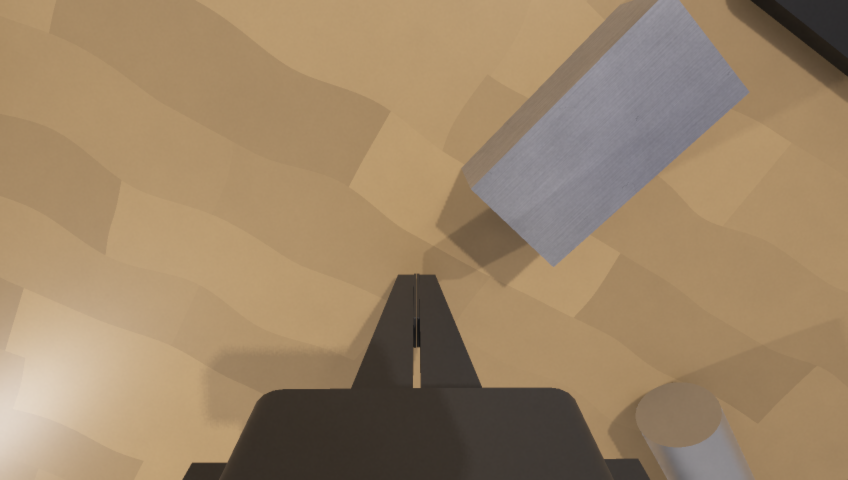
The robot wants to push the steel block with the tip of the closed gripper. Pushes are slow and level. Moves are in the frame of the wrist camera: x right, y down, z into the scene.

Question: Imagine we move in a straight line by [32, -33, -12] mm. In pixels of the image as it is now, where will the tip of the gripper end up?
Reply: [507, 196]

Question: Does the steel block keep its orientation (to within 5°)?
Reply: Yes.

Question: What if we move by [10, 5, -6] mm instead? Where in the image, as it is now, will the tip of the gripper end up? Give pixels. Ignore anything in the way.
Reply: [443, 302]

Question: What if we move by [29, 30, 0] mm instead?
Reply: [494, 364]
